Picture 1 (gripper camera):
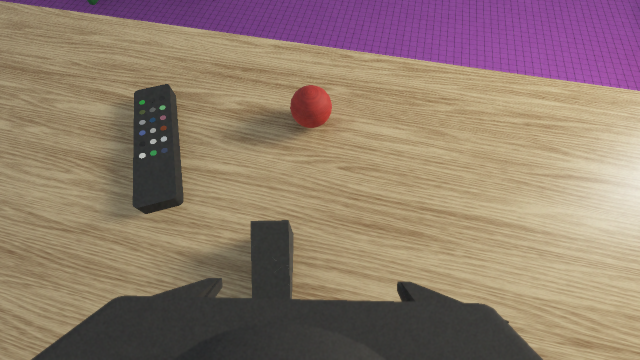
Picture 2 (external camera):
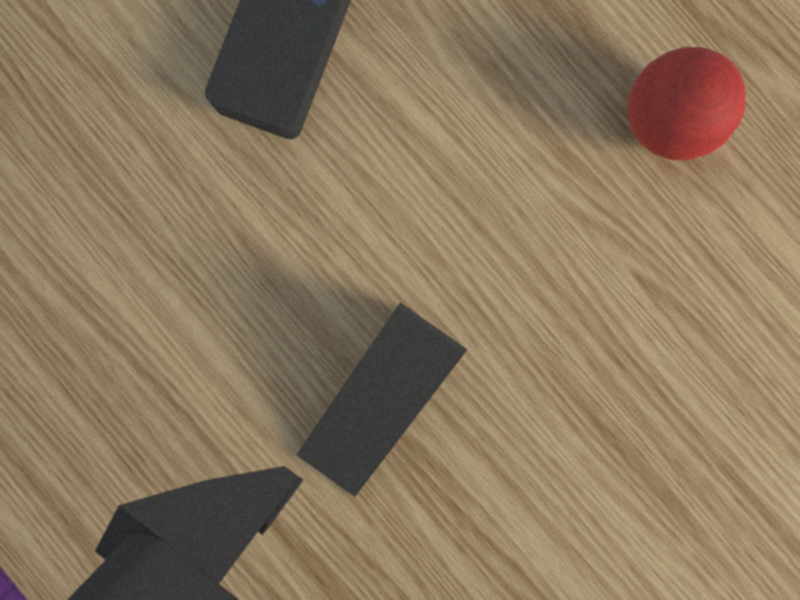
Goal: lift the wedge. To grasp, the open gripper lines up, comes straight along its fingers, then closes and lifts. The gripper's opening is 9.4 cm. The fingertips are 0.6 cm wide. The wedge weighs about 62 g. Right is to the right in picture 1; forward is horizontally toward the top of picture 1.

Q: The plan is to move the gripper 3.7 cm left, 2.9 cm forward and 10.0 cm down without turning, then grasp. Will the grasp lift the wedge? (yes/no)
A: yes

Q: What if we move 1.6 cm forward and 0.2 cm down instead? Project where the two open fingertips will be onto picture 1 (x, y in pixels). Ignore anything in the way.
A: (227, 254) and (392, 257)

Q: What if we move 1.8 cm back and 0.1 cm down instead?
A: (217, 319) and (400, 323)
